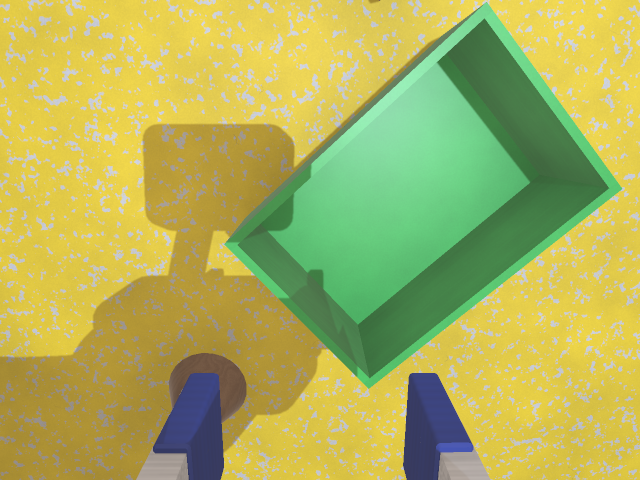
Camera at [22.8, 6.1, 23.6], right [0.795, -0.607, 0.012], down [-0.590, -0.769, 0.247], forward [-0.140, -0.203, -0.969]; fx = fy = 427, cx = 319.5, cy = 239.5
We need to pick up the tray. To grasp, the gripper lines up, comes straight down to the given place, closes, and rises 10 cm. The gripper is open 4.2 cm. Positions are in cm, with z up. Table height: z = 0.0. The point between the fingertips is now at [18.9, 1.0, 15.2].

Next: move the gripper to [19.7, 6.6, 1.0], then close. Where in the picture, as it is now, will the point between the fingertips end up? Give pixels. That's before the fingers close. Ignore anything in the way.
[261, 160]

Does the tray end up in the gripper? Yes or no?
No

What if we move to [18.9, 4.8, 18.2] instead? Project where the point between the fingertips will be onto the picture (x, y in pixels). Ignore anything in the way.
[149, 380]

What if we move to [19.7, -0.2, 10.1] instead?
[353, 337]

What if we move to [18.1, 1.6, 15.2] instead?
[272, 422]

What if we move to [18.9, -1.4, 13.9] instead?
[369, 451]

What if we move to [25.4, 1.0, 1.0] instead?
[412, 179]

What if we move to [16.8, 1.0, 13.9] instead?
[250, 432]
